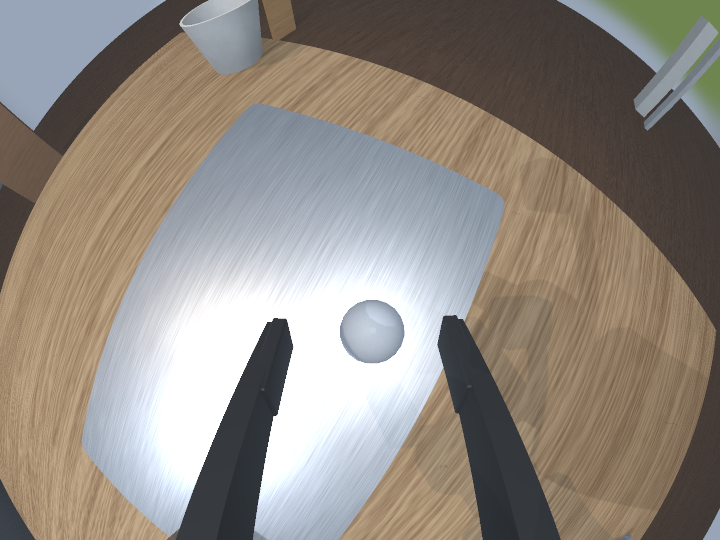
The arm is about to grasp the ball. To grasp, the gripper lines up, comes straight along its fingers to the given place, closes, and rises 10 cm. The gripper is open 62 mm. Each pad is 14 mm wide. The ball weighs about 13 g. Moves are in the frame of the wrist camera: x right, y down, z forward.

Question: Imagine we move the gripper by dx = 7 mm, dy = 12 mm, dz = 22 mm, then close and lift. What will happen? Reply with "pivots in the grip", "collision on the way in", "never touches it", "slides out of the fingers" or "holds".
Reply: slides out of the fingers

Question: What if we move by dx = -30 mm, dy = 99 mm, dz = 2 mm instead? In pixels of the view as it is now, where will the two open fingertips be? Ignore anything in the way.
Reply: (255, 493) and (366, 503)

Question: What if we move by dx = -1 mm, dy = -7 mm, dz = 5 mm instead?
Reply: (290, 314) and (434, 312)

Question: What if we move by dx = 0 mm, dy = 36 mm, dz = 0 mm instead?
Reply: (295, 410) and (434, 408)

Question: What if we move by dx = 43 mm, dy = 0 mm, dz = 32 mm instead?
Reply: (386, 320) and (495, 314)

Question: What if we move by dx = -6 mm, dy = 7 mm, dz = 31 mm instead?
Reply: (294, 333) and (412, 332)

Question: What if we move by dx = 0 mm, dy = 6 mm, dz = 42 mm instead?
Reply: (308, 326) and (418, 324)

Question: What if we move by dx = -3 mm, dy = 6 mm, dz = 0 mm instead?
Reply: (283, 345) and (431, 344)
